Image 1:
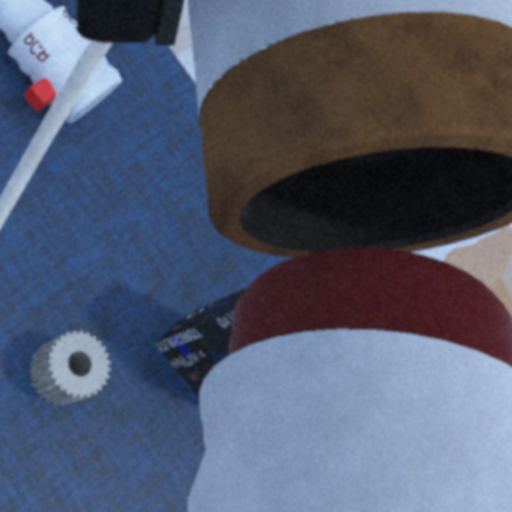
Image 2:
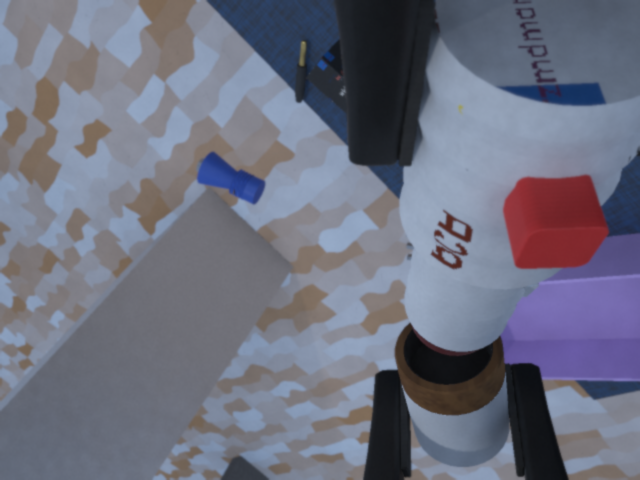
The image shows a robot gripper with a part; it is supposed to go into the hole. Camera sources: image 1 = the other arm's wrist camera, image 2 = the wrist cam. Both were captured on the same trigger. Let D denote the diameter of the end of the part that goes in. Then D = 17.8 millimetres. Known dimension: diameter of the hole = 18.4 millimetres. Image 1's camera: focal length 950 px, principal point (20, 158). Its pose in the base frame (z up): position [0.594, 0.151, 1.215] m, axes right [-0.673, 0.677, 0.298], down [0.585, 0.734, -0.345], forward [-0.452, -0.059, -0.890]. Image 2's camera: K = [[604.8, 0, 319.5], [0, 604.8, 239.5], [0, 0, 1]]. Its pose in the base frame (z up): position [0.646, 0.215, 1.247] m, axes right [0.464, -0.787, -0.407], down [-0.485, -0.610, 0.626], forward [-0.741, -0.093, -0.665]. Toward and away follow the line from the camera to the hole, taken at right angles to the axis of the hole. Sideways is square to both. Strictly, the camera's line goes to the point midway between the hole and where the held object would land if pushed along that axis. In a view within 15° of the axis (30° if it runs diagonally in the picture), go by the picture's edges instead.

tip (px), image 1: (367, 323)
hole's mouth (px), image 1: (381, 206)
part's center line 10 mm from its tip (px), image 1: (368, 462)
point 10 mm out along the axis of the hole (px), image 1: (407, 349)
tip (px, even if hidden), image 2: (451, 317)
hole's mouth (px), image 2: (447, 347)
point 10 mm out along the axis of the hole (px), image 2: (442, 317)
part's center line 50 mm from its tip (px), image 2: (503, 169)
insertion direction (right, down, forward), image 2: [0.24, 0.73, 0.64]
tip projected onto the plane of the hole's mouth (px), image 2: (454, 340)
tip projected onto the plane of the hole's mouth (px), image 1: (349, 216)
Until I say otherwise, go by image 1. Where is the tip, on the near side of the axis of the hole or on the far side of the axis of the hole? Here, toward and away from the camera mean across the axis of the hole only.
far side
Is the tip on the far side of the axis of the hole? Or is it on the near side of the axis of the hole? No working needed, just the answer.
far side
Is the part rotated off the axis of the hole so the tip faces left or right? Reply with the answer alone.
right
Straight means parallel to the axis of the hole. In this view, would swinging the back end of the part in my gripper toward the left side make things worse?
Yes
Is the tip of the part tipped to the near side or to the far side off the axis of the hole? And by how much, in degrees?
far side, 20°
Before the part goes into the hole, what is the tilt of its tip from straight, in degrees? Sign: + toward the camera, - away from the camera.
-20°
